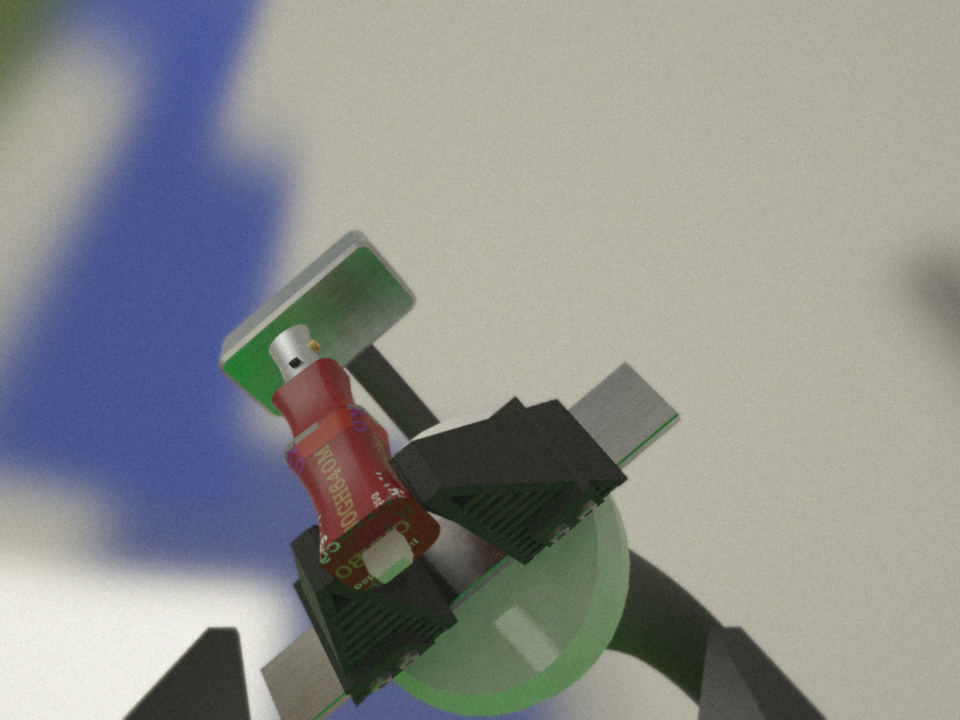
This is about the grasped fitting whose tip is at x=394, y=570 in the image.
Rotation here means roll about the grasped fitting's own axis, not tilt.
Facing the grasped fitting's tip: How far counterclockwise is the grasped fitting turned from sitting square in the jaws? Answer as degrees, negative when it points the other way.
-5
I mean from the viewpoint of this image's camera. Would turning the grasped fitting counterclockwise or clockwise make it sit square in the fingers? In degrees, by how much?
5° counterclockwise
